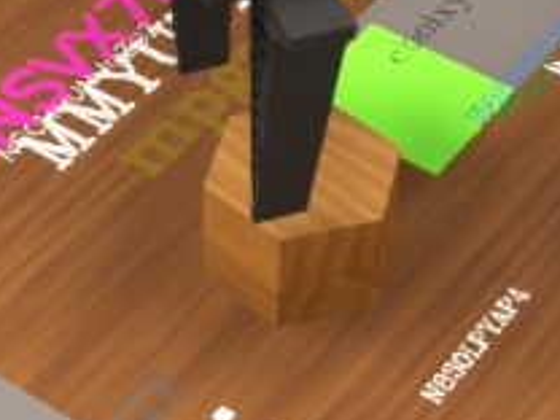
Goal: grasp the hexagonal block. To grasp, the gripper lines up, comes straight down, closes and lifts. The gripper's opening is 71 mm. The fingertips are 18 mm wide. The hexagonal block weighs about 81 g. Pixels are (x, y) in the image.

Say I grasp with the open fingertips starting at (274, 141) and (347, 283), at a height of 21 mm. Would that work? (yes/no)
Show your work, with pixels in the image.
Way in: clear.
The fingers overlap it by 22 mm from their tips.
Width at the pads: 60 mm
Once gripped, the pads press on it head-on.
Weight: about 81 g
Center of mass: (300, 211), 3 mm horizontally from the middle of where it's gripped
The pads can hold that.
Answer: yes
